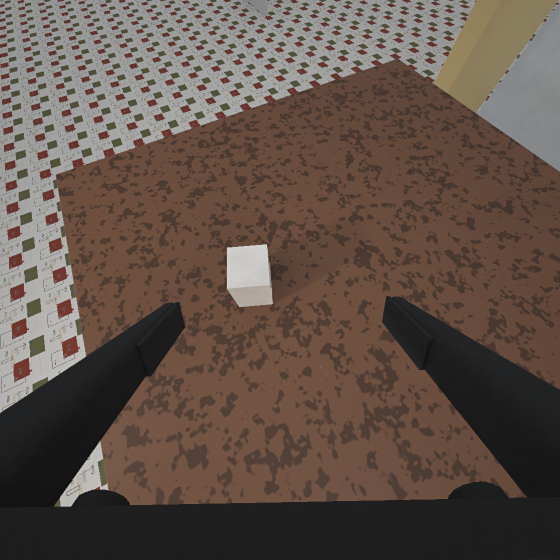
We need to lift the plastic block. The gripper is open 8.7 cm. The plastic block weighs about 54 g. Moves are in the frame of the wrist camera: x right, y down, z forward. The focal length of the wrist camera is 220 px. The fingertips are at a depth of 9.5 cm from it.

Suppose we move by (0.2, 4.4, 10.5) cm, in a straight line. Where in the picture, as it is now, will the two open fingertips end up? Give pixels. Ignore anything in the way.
(236, 345) and (331, 342)

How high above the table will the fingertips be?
-0.2 cm

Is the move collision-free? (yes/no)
no
